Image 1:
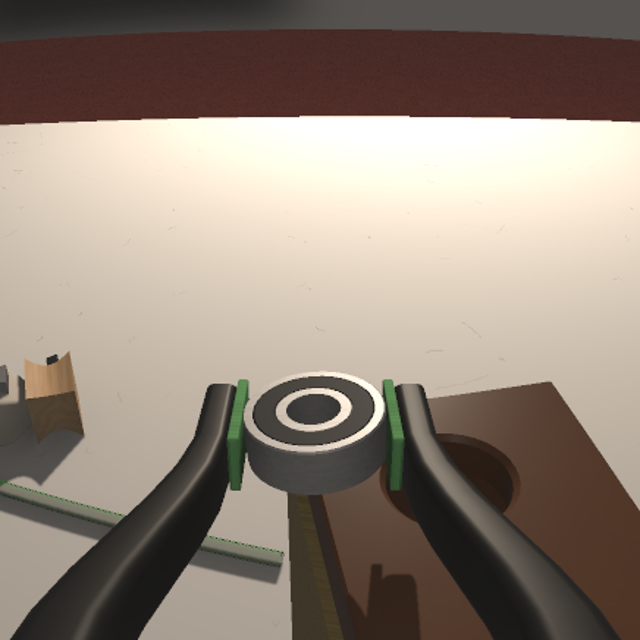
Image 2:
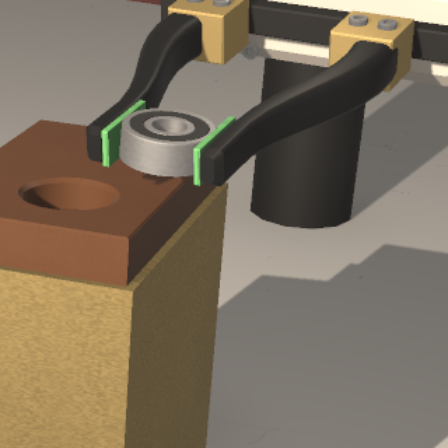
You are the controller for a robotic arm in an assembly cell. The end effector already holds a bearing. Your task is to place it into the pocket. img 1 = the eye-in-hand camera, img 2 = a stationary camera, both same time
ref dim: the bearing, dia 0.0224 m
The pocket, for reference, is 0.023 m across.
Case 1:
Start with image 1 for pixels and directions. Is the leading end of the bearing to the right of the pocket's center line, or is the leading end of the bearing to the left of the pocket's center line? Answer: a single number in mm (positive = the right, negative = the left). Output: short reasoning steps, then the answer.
Lower end at [317, 449], pocket at [450, 479]
Gap along the axis ≈ 12.2 mm
Pushed straight in, it lands at [317, 501]
Its miss has a component of 131.2 px to the left
Scale that way ≈ 5.79 px/mm
Offset = 131.2 / 5.79 = 22.7 mm
So: -22.7
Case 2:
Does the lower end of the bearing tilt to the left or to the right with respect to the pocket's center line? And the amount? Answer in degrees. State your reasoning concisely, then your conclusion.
Lower end at [317, 449]
10 mm back along its center line: [312, 398]
If it were straight, that would be at [317, 401]
The difference has a component of 5.4 px to the left
At about 6.5 px/mm, that's 5.4 / 6.5 = 0.8 mm
Its rear end leans asin(0.8 / 10) = 5° that way, so its lower end points to the right
So: right, 5°
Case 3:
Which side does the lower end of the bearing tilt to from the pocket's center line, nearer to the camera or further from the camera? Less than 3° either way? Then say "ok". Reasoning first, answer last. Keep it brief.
If it were straight, the bearing would be seen about 48° from end-on
It's seen about 52° from end-on
Its rear end leans 52 - 48 = 4° further from the camera, so its lower end points nearer to the camera
So: nearer
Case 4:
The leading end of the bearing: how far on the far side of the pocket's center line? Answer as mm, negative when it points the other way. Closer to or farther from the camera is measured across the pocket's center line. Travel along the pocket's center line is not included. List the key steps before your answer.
Image 1: lower end at [317, 449], pocket at [450, 479]
Image 2: lower end at [166, 157], pocket at [69, 193]
Let g be the gap along the axis, d the offset away from image 1's camera, and s the offset to the right in image 1
s ≈ -22.7 mm
In image 1 it looks 1.7 mm out along the axis: 0.73 g + 0.68 d + 0.08 s = 1.7
In image 2 it looks 9.2 mm out along the axis: 0.95 g - 0.26 d + 0.19 s = 9.2
Solving: g = 12.1 mm, d = -7.8 mm
So: -7.8
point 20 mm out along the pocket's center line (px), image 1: [462, 390]
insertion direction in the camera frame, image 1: [0.00, 0.89, 0.45]
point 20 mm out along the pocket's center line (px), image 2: [71, 113]
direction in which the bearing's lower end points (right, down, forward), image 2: [-0.06, 0.84, 0.54]
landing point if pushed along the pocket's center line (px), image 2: [163, 206]
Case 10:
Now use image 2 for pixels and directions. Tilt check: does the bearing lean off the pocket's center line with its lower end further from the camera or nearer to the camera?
further
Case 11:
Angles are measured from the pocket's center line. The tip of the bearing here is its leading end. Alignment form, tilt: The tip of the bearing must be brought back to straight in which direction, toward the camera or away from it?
The tip must be brought back 6° toward the camera.
